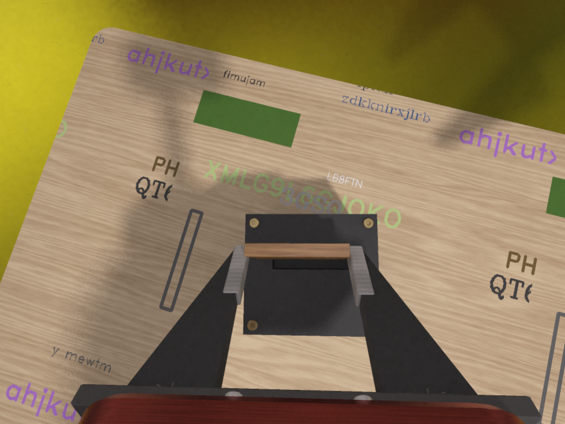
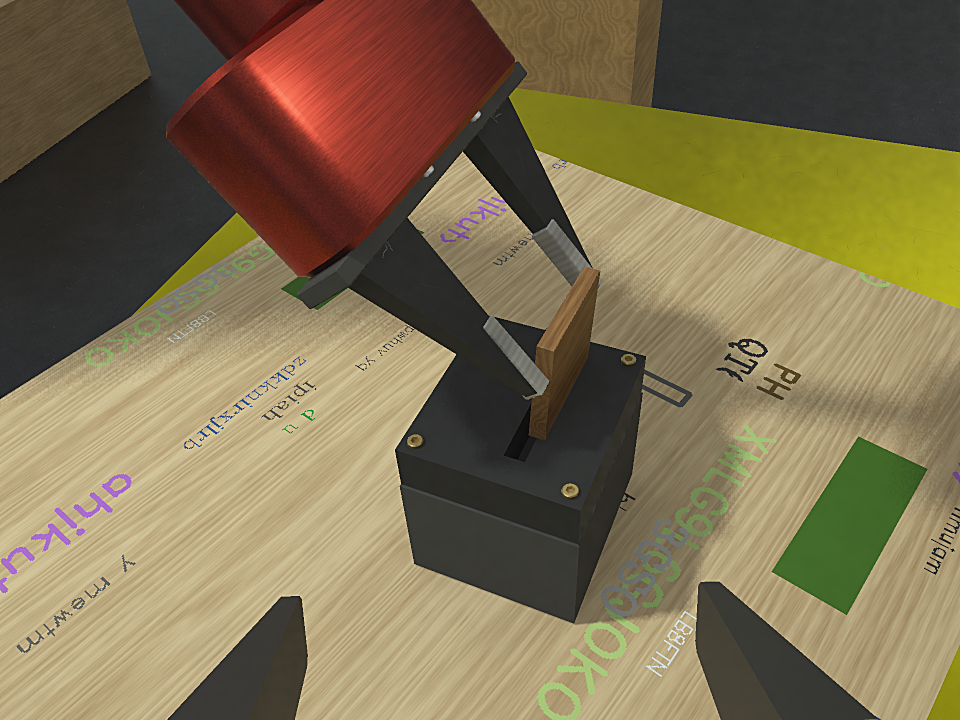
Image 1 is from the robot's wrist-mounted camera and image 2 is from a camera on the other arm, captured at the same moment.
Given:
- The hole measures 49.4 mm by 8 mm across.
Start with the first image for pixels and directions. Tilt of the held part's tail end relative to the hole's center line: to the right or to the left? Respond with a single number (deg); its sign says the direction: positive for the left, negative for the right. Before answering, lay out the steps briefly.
Leading end at (301, 254)
30 mm back along its center line: (297, 251)
If it were straight, that would be at (301, 254)
The difference has a component of 3.9 px to the left
At about 2.06 px/mm, that's 3.9 / 2.06 = 1.9 mm
Its tail end leans asin(1.9 / 30) = 4° that way, so its leading end points to the right
Answer: +4
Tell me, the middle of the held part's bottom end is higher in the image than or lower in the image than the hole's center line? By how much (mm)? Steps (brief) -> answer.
Leading end at (301, 254), hole at (314, 262)
Gap along the axis ≈ 1.8 mm
Pushed straight in, it lands at (301, 254)
Its miss has a component of 8.6 px toward the top of the picture
Scale that way ≈ 1.74 px/mm
Offset = 8.6 / 1.74 = 4.9 mm
Answer: 4.9 mm higher
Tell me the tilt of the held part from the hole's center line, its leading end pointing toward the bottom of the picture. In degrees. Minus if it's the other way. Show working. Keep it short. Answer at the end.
Leading end at (301, 254)
30 mm back along its center line: (297, 251)
If it were straight, that would be at (301, 254)
The difference has a component of 2.9 px toward the top of the picture
At about 2.08 px/mm, that's 2.9 / 2.08 = 1.4 mm
Its tail end leans asin(1.4 / 30) = 3° that way, so its leading end points toward the bottom of the picture
Answer: +3
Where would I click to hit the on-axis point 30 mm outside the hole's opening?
(318, 264)
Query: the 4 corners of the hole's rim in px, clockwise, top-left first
(272, 255), (357, 255), (357, 269), (272, 269)
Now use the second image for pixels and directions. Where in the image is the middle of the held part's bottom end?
(559, 395)
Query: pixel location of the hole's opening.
(539, 409)
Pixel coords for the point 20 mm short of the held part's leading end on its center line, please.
(564, 355)
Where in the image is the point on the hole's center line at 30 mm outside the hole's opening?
(539, 351)
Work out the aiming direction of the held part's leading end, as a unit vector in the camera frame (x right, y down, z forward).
[-0.02, 0.74, 0.67]
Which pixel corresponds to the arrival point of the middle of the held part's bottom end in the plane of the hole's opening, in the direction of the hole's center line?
(559, 398)
